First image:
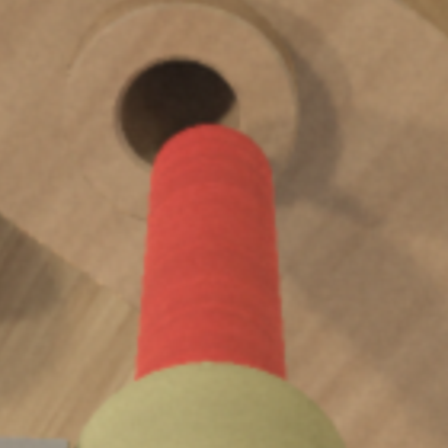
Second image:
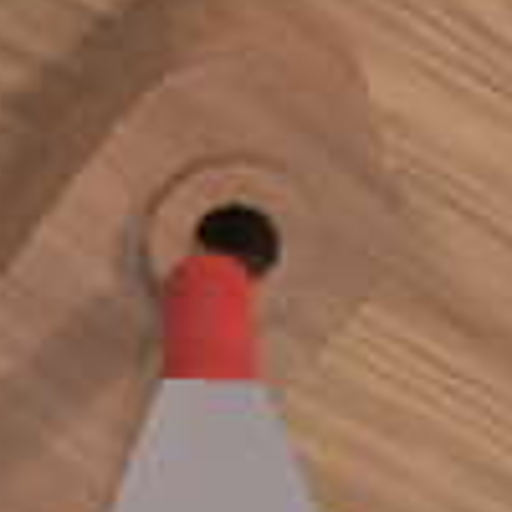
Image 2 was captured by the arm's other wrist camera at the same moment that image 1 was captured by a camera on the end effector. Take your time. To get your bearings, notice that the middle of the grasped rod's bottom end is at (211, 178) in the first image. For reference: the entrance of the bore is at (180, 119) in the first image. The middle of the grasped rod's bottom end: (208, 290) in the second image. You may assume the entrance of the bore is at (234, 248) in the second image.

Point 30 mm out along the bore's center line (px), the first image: (169, 262)
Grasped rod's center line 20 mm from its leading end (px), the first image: (211, 278)
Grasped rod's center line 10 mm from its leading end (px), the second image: (208, 327)
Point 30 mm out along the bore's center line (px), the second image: (238, 360)
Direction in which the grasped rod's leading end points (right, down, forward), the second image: [0.00, -0.54, 0.84]
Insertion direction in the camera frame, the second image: [0.00, -0.53, 0.85]
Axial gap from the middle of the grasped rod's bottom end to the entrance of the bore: 6.1 mm
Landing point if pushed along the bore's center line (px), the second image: (208, 269)
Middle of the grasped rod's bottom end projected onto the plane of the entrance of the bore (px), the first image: (212, 152)
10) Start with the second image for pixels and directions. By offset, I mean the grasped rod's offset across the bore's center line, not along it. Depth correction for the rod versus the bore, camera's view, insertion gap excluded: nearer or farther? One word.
nearer
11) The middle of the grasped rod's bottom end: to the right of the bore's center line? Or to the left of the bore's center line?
Left
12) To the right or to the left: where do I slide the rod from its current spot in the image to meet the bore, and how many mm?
To the right, 3.0 mm
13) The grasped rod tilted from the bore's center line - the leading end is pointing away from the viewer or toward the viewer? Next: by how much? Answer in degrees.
1° toward
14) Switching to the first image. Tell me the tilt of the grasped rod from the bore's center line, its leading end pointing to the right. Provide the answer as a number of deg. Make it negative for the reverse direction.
-1
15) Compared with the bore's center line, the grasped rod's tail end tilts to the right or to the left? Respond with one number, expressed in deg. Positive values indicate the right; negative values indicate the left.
+1
